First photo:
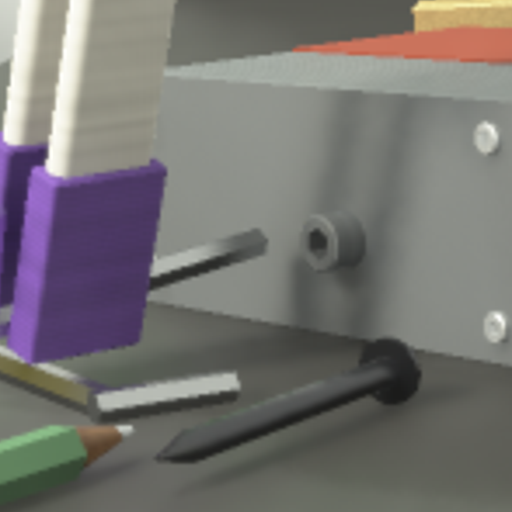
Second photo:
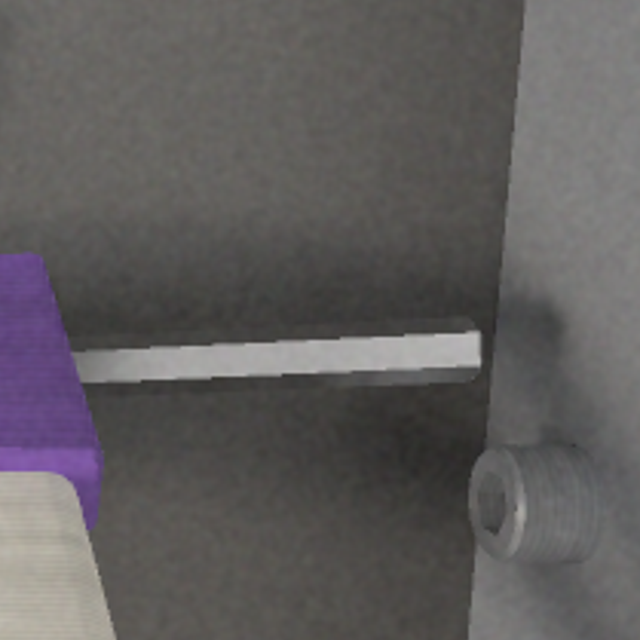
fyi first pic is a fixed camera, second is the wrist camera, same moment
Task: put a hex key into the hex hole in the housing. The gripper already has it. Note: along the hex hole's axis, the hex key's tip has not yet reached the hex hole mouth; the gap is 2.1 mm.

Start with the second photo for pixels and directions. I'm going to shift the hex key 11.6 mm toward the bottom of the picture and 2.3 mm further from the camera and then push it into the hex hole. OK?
No. Swing the hex key's rear end 3° toward the top of the picture and 6° nearer to the camera, pivoting on its tip. Turn it 19° anticlockwise, as seen from its rear end. Then make that move, and slide it straight in.
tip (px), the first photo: (258, 241)
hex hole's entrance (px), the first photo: (317, 244)
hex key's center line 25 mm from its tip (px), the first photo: (137, 279)
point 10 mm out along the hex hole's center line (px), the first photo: (266, 253)
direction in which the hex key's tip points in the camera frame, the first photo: [0.74, -0.22, 0.63]
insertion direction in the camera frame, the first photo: [0.80, -0.13, 0.59]
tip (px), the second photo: (474, 348)
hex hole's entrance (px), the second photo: (492, 502)
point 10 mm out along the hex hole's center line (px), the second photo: (353, 501)
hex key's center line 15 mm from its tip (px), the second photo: (260, 358)
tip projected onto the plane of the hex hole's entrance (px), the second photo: (504, 348)
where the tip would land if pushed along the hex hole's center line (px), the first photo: (269, 239)

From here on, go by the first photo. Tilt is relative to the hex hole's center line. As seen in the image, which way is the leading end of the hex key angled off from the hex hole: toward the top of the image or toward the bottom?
top

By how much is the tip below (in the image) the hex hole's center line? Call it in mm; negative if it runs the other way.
-2.1
